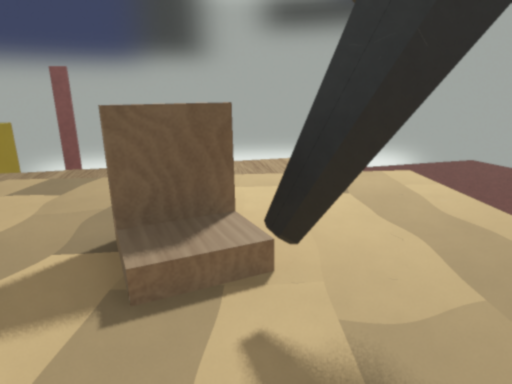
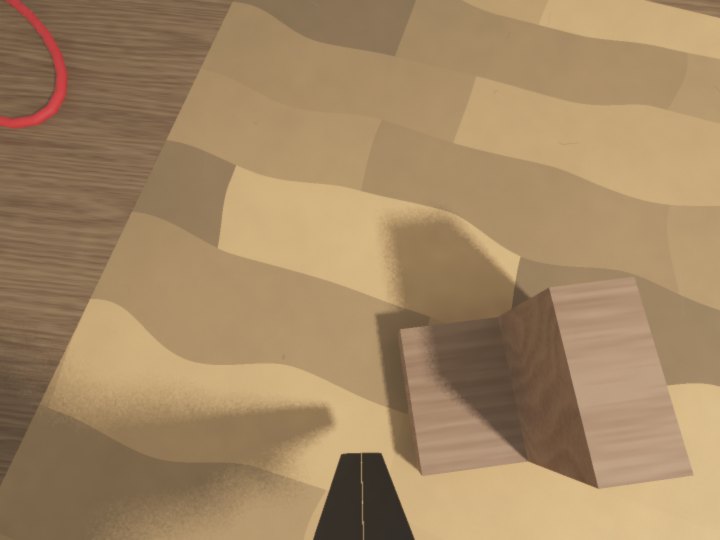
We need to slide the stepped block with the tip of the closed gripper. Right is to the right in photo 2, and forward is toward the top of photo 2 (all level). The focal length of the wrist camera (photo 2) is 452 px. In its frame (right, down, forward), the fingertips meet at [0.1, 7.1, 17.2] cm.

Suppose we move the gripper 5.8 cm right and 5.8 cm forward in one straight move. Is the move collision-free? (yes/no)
no

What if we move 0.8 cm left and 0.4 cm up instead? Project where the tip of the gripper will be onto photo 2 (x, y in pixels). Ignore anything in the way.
[338, 460]

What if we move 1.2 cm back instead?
[361, 492]

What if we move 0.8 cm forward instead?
[361, 436]

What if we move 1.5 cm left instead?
[320, 458]

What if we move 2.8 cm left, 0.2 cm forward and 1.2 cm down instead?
[293, 450]
